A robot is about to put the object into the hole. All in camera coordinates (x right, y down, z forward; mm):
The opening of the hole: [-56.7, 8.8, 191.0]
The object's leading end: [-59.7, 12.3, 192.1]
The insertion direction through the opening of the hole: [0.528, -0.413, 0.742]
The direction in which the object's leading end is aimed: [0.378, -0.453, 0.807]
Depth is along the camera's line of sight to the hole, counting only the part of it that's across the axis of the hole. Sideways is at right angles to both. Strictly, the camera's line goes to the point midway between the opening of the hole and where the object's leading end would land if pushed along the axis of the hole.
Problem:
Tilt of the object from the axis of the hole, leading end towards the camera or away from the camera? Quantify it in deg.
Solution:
8° away
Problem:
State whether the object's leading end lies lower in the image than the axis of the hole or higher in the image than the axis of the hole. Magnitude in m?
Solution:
0.0016 m lower
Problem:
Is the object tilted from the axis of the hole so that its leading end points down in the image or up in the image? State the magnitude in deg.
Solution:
6° up
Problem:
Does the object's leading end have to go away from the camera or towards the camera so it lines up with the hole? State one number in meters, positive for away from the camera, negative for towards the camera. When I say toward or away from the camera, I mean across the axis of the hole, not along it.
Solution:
-0.0039
